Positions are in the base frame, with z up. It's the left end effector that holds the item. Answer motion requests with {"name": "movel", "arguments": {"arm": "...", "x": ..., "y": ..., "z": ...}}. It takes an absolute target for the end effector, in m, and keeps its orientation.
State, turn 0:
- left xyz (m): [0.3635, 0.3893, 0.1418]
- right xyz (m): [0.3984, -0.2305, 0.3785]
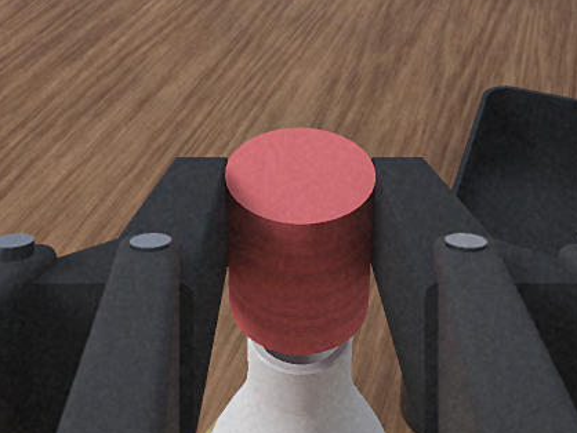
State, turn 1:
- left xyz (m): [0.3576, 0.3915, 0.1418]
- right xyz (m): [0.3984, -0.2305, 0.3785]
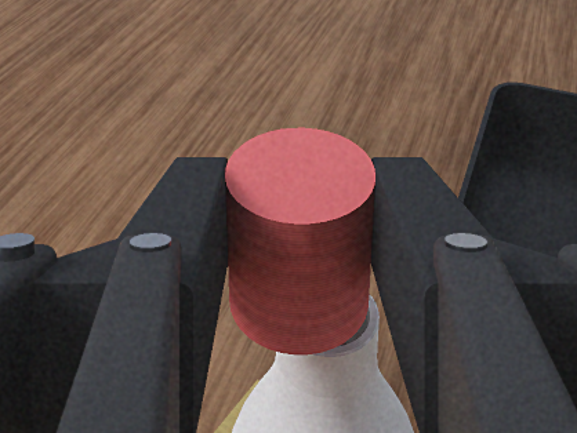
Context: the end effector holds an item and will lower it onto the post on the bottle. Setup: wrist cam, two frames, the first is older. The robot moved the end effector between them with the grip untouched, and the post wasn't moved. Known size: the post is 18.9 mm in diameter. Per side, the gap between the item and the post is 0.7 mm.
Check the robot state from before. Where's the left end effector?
[0.3576, 0.3915, 0.1418]
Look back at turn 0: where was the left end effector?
[0.3635, 0.3893, 0.1418]
